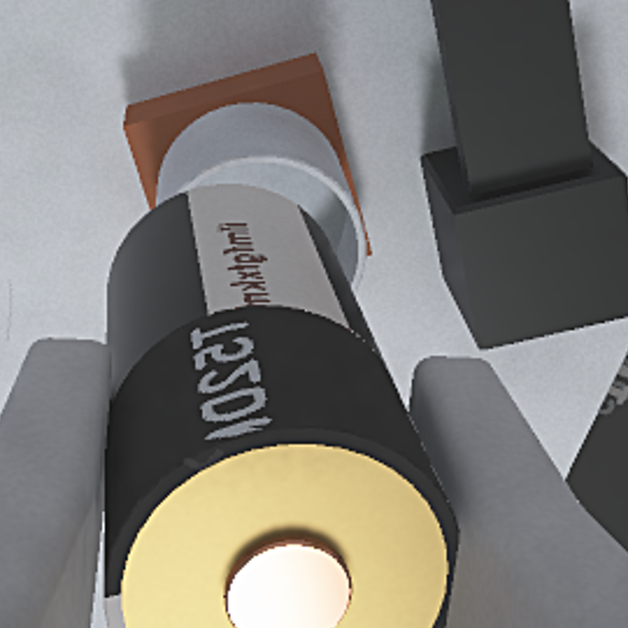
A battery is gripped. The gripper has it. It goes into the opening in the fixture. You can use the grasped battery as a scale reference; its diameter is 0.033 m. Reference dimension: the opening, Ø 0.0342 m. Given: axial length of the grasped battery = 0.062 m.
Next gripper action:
Tilt the battery's back end 4° to the left, pivoting on its leading end. Move the battery 6.1 mm to the right and 10.4 mm away from the viewer. Then guide it straight in.
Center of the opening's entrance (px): [260, 255]
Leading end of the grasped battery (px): [224, 292]
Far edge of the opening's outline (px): [269, 343]
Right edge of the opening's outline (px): [358, 244]
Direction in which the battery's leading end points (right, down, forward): [-0.12, -0.30, 0.95]
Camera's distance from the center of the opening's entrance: 19.8 cm
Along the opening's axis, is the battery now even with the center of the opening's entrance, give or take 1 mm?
No
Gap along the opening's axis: 34.2 mm
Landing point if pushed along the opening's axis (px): [218, 204]
